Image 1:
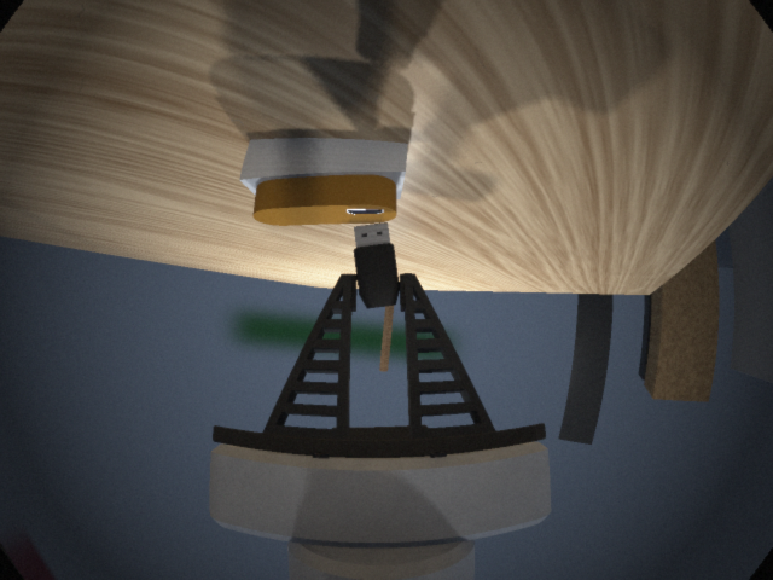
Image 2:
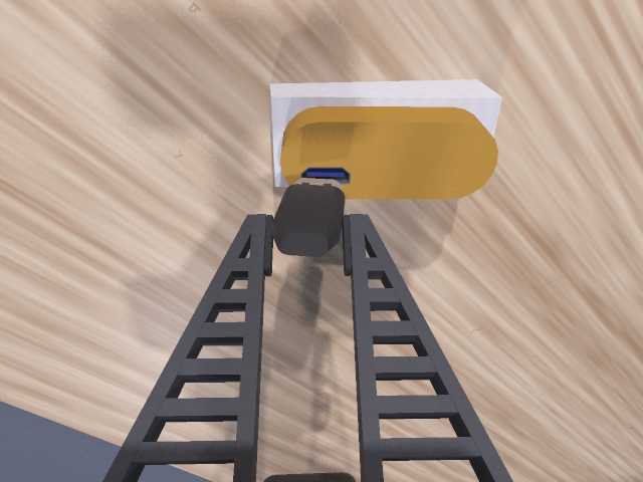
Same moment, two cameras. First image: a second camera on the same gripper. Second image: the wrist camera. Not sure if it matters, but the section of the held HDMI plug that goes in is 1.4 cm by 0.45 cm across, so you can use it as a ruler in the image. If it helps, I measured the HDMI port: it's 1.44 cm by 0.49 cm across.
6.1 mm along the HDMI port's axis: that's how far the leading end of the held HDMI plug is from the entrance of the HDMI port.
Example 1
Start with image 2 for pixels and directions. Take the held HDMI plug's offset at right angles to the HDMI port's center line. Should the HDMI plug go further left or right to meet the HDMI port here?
right
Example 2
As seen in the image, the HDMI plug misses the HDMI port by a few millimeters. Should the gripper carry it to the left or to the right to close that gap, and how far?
To the right, 2 mm
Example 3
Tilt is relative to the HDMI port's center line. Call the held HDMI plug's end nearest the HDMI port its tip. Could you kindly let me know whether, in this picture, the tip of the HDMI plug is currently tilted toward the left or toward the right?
The tip is tilted toward the right.
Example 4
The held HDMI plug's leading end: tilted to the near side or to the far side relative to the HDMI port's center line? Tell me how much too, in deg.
far side, 4°
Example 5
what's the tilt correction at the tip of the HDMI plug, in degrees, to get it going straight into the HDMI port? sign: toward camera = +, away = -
+4°
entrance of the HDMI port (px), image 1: x=365, y=211
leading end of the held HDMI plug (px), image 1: x=370, y=225
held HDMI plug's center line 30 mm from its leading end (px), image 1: x=380, y=297
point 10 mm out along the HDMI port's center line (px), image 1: x=365, y=234
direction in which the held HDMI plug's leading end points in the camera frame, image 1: [-0.13, -0.99, 0.00]
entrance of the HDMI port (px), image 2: x=325, y=175
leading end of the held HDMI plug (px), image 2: x=318, y=185
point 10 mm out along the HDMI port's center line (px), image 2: x=326, y=191
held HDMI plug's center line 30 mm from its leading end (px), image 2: x=304, y=236
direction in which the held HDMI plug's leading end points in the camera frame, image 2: [0.10, -0.50, 0.86]
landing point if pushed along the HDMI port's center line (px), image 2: x=317, y=176
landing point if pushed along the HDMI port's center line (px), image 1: x=370, y=211
